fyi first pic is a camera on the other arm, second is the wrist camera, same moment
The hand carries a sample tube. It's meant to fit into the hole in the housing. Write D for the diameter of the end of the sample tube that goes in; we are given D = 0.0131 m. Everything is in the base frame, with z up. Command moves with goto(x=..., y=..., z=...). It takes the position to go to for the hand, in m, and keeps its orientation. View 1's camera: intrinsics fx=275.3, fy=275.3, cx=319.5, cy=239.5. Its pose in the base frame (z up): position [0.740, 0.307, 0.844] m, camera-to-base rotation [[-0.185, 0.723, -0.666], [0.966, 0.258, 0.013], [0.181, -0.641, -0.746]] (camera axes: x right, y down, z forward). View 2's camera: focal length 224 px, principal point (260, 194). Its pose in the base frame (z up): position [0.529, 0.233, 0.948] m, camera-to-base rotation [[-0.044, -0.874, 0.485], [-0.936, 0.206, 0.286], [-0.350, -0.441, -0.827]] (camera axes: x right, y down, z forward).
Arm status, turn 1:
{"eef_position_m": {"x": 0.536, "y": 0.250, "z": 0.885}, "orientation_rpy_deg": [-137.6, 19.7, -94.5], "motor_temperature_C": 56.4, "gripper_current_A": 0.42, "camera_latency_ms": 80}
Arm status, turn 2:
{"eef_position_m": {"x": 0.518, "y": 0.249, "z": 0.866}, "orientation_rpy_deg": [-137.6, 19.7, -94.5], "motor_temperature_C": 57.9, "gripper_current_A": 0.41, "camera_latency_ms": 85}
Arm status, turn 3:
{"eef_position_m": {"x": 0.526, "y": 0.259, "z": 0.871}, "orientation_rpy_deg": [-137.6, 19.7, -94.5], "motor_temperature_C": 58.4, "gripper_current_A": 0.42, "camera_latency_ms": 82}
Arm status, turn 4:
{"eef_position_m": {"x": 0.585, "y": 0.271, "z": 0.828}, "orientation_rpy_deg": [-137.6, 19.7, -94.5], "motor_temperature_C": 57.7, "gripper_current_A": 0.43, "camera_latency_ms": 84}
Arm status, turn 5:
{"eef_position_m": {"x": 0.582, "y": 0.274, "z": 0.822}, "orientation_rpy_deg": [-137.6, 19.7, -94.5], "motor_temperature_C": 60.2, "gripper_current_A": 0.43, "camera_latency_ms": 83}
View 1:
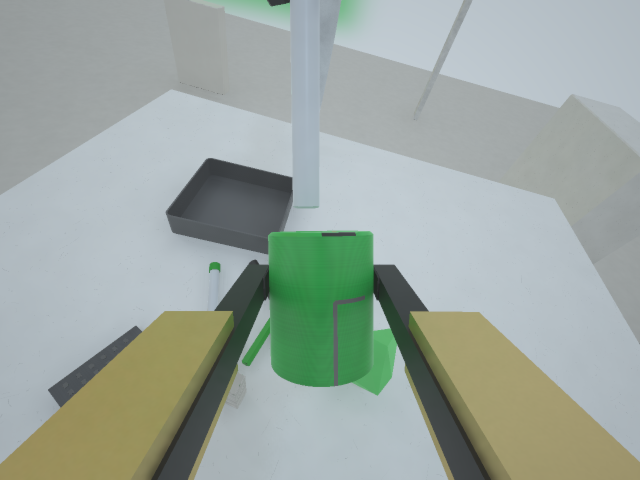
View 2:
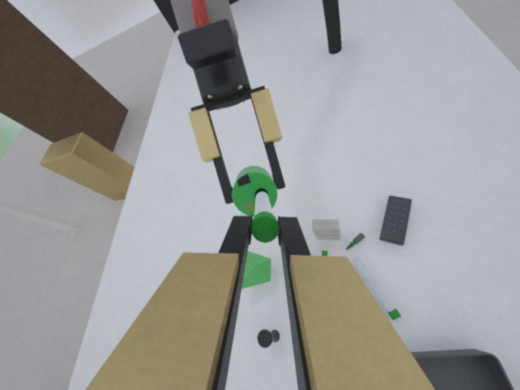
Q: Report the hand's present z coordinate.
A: 0.822
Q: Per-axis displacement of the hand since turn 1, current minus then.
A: {"x": 0.046, "y": 0.024, "z": -0.063}
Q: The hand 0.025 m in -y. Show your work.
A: Now at {"x": 0.582, "y": 0.274, "z": 0.822}
Move by {"x": 0.000, "y": -0.025, "z": 0.000}
x: 0.582 + 0.000 = 0.582
y: 0.274 - 0.025 = 0.249
z: 0.822 + 0.000 = 0.822
Final answer: goto(x=0.582, y=0.249, z=0.822)
